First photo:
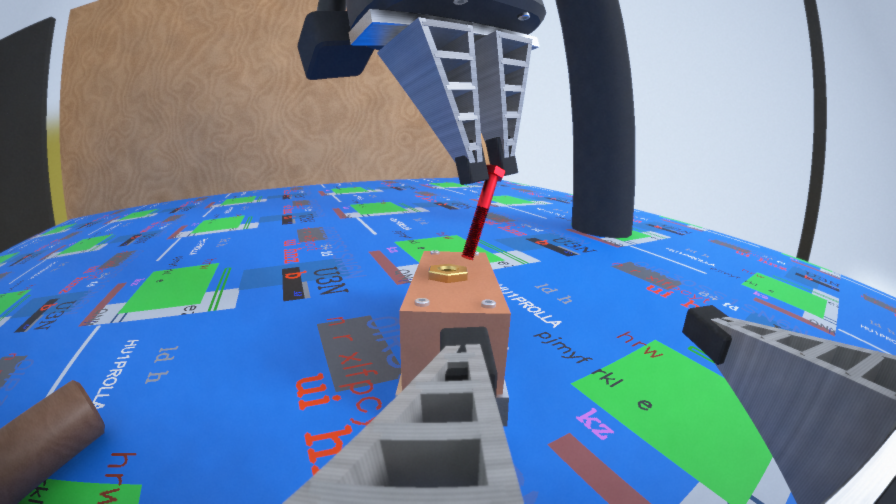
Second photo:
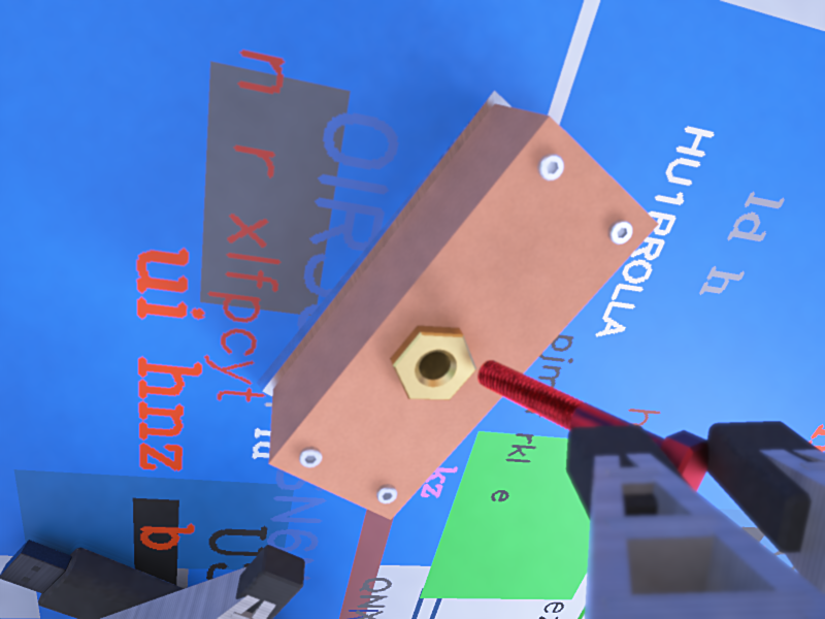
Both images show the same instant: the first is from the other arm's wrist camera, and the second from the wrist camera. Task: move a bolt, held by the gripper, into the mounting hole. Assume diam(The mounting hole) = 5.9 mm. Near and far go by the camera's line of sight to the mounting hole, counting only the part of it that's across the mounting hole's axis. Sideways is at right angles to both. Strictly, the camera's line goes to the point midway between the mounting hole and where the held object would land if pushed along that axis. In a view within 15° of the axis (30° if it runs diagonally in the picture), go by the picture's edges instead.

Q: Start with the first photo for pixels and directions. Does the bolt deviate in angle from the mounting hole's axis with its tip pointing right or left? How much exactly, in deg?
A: Left, 16°

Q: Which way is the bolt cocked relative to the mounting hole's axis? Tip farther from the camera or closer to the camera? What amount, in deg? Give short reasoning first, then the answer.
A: If it were straight, the bolt would be seen about 77° from end-on
It's seen about 98° from end-on
Its tail end leans 98 - 77 = 21° farther from the camera, so its tip points closer to the camera
Answer: Closer, 21°

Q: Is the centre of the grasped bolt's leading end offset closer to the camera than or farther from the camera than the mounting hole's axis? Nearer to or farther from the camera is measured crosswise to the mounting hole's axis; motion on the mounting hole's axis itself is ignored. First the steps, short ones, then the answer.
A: The first photo: tip at (467, 258), mounting hole at (448, 268)
The second photo: tip at (487, 372), mounting hole at (436, 368)
Let g be the gap along the axis, d the offset away from the first photo's camera, and s the offset to the right in the first photo
s ≈ 6.7 mm
In the first photo it looks 3.9 mm out along the axis: 0.97 g + 0.25 d - 0.01 s = 3.9
In the second photo it looks 7.8 mm across the axis (right is positive): 0.89 d + 0.46 s = 7.8
Solving: g = 2.7 mm, d = 5.3 mm
Answer: Farther

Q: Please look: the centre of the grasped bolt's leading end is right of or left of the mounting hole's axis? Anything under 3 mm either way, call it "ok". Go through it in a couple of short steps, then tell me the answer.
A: Tip at (467, 258), mounting hole at (448, 268)
Gap along the axis ≈ 2.7 mm
Pushed straight in, it lands at (466, 265)
Its miss has a component of 18.5 px right
Scale that way ≈ 2.78 px/mm
Offset = 18.5 / 2.78 = 6.7 mm
Answer: Right
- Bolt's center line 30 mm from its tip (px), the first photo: (490, 184)
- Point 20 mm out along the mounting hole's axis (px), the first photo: (449, 211)
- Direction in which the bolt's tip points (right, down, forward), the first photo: [-0.31, 0.94, -0.14]
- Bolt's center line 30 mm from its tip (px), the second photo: (644, 449)
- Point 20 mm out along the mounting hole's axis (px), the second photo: (468, 438)
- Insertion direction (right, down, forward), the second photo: [-0.19, -0.42, 0.89]
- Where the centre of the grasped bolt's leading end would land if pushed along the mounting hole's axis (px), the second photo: (482, 364)
